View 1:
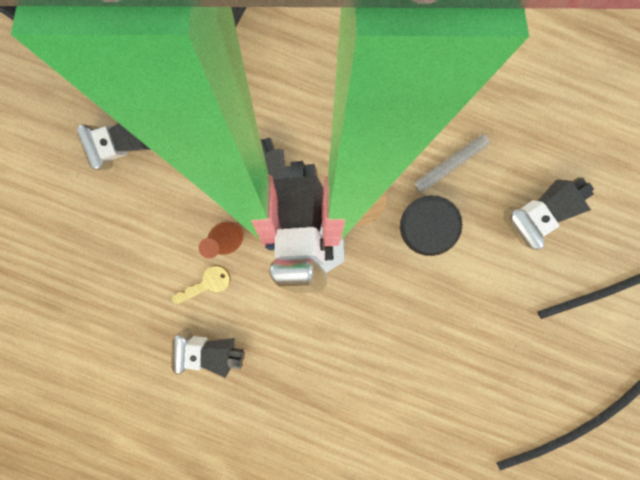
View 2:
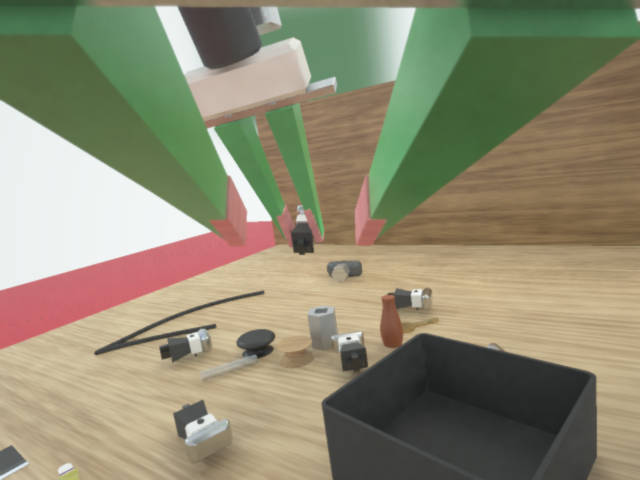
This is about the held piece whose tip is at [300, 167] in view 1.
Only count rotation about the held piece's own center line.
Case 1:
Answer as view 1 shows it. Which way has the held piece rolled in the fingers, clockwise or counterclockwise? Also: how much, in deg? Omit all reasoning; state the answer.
Counterclockwise, 12°
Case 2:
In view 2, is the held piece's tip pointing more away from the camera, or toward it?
Toward
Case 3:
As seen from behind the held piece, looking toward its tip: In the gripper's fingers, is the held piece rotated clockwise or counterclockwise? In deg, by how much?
Counterclockwise, 12°
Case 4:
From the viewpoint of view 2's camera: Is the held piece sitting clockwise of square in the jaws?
Yes
